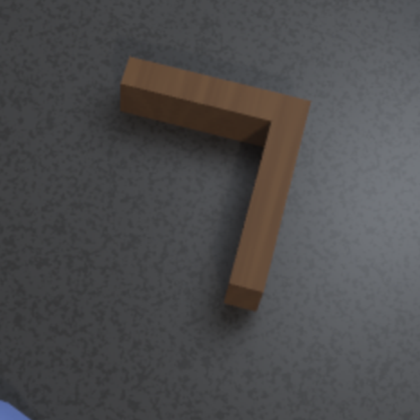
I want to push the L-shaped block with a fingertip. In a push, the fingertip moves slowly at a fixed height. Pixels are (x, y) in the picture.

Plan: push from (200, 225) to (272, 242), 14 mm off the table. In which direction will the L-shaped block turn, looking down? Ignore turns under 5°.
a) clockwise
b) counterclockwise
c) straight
b
